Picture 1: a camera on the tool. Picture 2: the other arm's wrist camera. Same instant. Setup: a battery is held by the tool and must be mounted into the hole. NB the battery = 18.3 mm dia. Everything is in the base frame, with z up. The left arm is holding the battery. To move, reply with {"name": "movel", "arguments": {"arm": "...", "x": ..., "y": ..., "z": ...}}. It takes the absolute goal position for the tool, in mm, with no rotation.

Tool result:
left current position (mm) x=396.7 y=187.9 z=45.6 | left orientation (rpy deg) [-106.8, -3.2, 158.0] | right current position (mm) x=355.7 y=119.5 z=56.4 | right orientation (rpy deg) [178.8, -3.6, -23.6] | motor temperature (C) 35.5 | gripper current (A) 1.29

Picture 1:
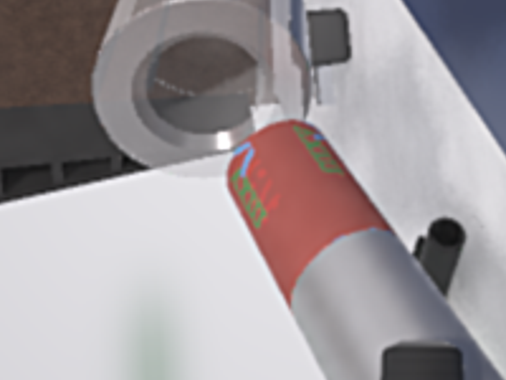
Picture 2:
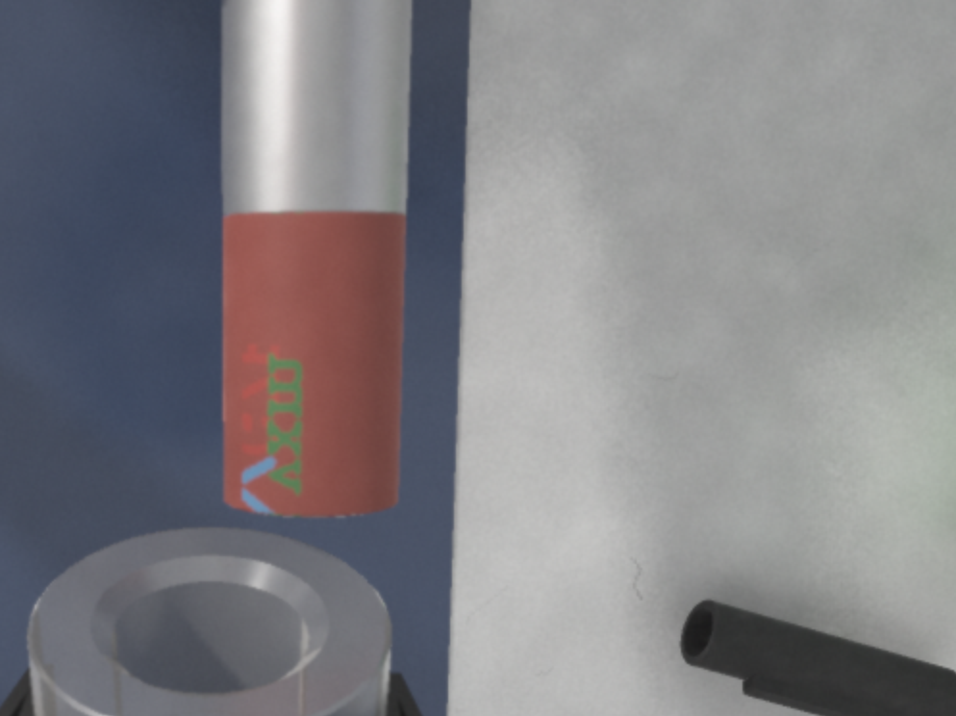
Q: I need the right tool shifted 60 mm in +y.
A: {"name": "movel", "arguments": {"arm": "right", "x": 355.7, "y": 179.5, "z": 56.4}}
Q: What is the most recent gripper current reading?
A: 1.29 A
